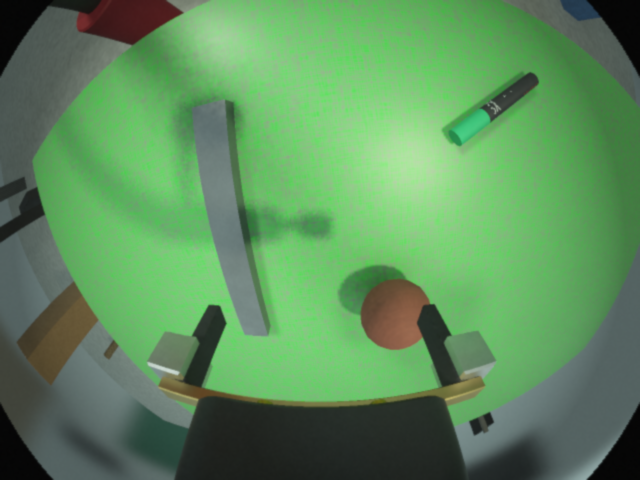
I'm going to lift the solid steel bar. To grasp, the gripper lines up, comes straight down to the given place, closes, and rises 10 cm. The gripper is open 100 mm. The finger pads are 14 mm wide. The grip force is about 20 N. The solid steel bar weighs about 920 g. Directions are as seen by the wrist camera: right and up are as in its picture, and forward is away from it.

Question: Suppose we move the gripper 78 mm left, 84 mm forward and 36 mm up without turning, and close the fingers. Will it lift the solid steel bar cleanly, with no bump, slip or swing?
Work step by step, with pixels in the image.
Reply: Open fingertips: [186, 242] and [287, 242]
Their height above the table: 12 mm
Way in: clear.
The fingers overlap it by 5 mm from their tips.
Width at the pads: 29 mm
Once gripped, the pads press on it head-on.
Weight: about 920 g
Center of mass: [232, 240], 1 mm horizontally from the middle of where it's gripped
The pads can hold that.
Answer: Yes

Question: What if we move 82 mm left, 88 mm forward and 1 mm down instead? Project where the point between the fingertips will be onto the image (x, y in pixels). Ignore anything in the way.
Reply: [231, 282]

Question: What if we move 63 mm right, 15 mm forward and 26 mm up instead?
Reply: [431, 261]

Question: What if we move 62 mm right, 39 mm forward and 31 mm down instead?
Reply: [407, 335]

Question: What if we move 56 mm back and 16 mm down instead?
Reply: [322, 431]

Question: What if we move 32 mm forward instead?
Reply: [321, 300]

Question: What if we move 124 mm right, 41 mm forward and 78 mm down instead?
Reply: [462, 371]

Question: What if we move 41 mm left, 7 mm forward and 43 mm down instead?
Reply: [251, 377]

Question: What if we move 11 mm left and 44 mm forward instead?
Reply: [304, 296]
